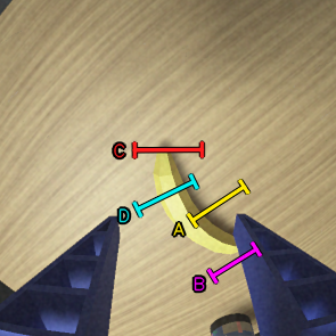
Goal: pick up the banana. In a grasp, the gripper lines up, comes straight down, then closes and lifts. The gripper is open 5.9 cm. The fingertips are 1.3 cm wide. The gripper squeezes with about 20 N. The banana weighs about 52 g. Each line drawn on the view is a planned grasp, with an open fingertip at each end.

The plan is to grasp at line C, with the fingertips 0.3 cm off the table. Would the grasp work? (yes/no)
yes
